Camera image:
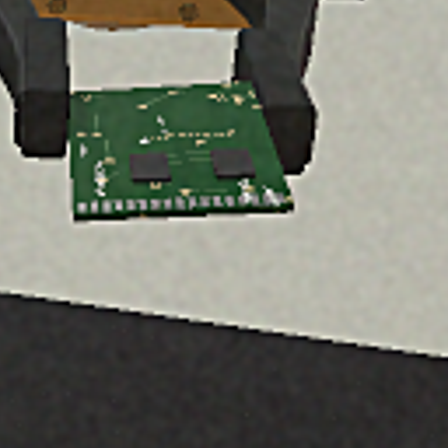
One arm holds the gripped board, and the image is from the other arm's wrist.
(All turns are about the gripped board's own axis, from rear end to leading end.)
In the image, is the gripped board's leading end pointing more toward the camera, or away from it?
Toward

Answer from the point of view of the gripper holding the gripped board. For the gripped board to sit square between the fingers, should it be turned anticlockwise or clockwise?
Anticlockwise
